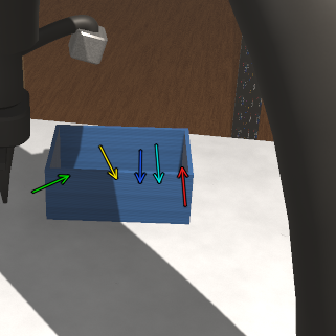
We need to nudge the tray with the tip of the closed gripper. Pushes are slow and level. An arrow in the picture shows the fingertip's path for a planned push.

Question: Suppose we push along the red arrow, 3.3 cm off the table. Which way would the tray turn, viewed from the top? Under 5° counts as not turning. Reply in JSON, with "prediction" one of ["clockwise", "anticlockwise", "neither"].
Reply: {"prediction": "anticlockwise"}
